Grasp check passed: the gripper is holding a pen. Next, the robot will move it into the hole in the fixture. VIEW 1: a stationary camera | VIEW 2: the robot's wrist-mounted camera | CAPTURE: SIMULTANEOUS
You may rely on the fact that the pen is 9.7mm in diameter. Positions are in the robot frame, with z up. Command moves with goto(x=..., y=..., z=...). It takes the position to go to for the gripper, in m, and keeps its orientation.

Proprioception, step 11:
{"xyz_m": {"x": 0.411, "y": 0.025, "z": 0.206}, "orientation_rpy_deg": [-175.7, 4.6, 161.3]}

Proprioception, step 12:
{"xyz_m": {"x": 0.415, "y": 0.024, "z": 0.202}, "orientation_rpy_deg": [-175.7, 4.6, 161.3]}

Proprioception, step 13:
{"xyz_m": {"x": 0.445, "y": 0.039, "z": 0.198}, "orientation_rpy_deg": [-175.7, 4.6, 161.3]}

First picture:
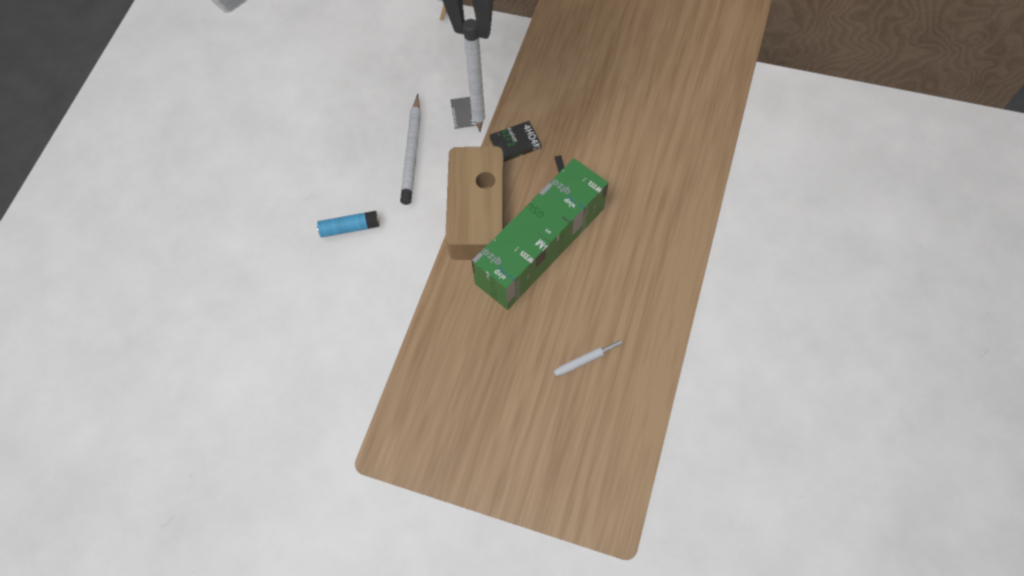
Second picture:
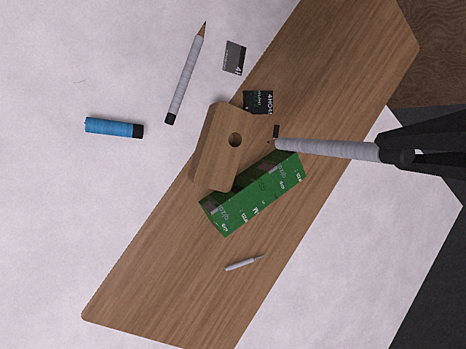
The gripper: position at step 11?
{"x": 0.411, "y": 0.025, "z": 0.206}
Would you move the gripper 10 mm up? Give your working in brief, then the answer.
Now at {"x": 0.445, "y": 0.039, "z": 0.198}
Move by {"x": 0.000, "y": 0.000, "z": 0.010}
x: 0.445 + 0.000 = 0.445
y: 0.039 + 0.000 = 0.039
z: 0.198 + 0.010 = 0.208
Answer: goto(x=0.445, y=0.039, z=0.208)
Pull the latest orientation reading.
[-175.7, 4.6, 161.3]
